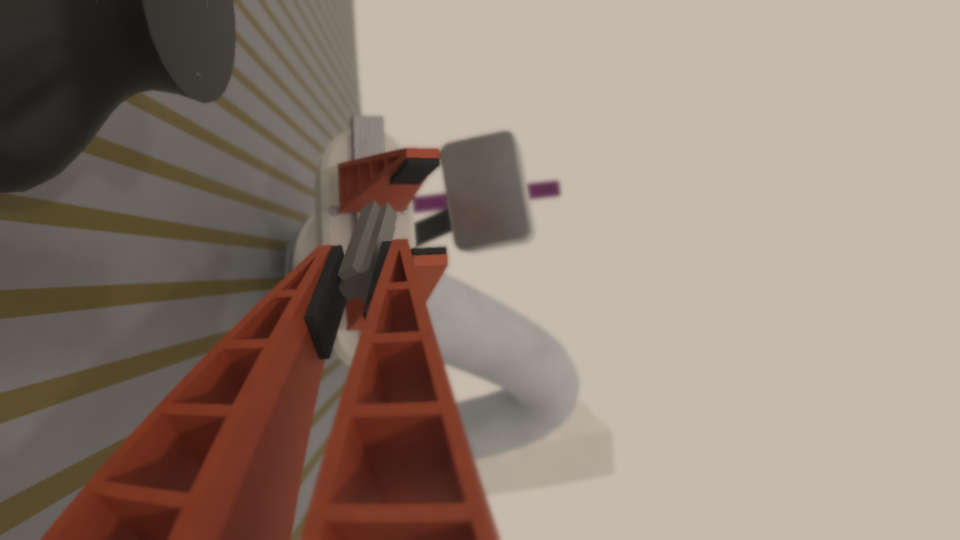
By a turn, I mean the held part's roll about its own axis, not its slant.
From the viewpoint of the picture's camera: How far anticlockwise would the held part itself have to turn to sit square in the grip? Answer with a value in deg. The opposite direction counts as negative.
-27
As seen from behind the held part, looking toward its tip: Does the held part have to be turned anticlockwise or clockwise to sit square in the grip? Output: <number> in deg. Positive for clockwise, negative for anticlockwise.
+27
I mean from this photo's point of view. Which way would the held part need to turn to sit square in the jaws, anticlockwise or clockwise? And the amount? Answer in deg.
clockwise, 27°
